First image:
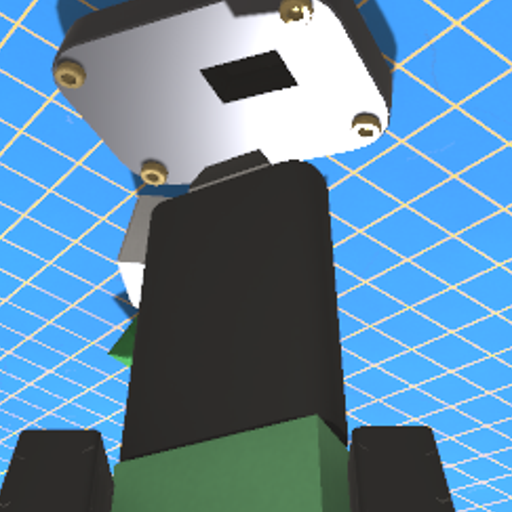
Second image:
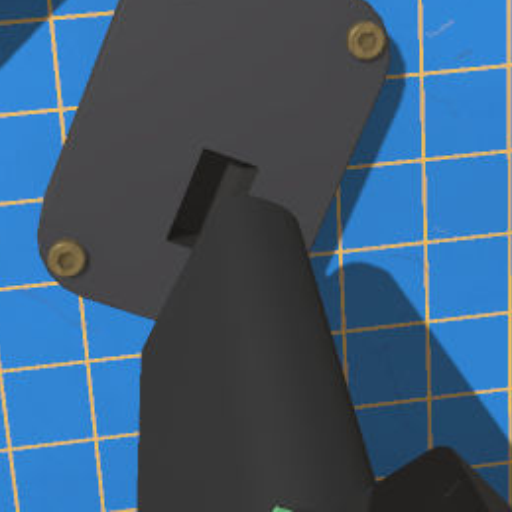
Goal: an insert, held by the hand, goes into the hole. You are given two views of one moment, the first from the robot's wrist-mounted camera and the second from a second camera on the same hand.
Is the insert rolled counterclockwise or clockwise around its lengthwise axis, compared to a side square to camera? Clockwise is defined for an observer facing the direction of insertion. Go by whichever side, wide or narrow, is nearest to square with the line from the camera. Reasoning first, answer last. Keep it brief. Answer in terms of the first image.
Across its tip, its midline runs from (212, 177) to (266, 158)
Square to the camera, that would run from (208, 167) to (269, 168)
So it's rolled about 28° counterclockwise
=> Counterclockwise

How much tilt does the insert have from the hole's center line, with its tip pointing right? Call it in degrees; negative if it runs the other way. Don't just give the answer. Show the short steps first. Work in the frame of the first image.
Tip at (239, 168)
30 mm back along its center line: (234, 343)
If it were straight, that would be at (196, 349)
The difference has a component of 35.1 px right
At about 7.93 px/mm, that's 35.1 / 7.93 = 4.4 mm
Its rear end leans asin(4.4 / 30) = 8° that way, so its tip points left
=> -8

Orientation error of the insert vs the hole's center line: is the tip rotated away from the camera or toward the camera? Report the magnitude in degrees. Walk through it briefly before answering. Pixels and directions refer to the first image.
If it were straight, the insert would be seen about 52° from end-on
It's seen about 47° from end-on
Its rear end leans 52 - 47 = 5° toward the camera, so its tip points away from the camera
=> 5° away

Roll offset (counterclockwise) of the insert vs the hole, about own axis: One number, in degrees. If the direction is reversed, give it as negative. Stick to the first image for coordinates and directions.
-1

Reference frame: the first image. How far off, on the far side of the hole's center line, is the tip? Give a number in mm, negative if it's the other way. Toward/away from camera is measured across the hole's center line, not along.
1.4

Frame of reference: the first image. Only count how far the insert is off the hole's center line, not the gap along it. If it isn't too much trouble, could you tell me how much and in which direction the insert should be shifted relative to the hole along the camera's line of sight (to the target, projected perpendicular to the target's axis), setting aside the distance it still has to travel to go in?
1.4 mm toward the camera
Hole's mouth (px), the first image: (248, 77)
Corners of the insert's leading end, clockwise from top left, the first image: (204, 167), (259, 148), (273, 168), (219, 186)
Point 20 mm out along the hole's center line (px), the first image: (225, 170)
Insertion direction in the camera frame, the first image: [0.15, -0.68, 0.72]
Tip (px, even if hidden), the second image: (214, 260)
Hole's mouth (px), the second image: (212, 204)
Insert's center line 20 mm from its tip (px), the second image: (228, 384)
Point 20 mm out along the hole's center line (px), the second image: (236, 269)
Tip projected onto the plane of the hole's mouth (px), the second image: (196, 203)
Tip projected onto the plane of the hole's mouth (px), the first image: (258, 85)

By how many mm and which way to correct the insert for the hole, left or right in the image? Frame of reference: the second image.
2.2 mm right
